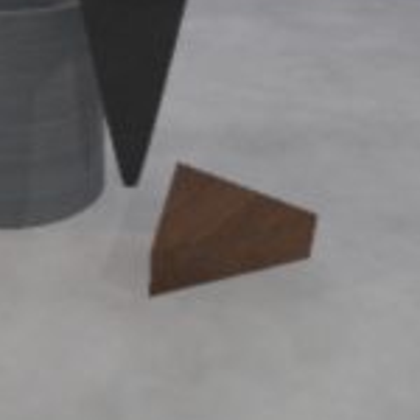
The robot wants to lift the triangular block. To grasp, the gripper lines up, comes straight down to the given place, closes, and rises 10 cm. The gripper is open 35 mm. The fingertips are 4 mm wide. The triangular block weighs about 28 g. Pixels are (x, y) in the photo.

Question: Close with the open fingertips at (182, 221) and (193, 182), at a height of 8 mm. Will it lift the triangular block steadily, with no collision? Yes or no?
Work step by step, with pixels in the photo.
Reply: Way in: a finger hits the triangular block at (178, 198).
Answer: No
